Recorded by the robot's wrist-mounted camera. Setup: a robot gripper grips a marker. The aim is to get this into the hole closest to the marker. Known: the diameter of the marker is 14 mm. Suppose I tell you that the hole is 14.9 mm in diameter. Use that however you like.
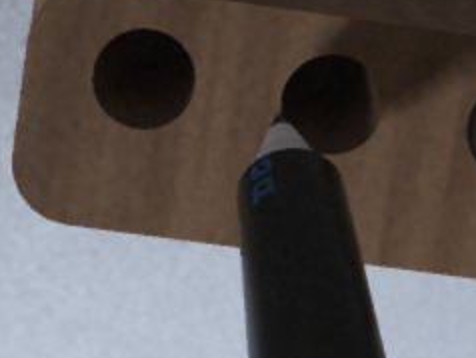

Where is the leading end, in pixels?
(279, 118)
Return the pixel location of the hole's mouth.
(331, 104)
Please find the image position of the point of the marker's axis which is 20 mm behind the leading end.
(292, 204)
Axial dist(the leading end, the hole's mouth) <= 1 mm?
Yes
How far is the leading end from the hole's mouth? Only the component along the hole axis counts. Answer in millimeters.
0 mm
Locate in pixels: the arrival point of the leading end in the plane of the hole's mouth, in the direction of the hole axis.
(278, 118)
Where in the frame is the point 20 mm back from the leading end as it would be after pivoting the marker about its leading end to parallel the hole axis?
(290, 165)
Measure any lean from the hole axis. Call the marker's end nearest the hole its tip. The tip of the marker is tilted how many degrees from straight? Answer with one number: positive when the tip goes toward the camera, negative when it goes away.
+15.0°
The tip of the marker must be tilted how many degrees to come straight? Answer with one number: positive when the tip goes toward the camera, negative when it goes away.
-15.0°
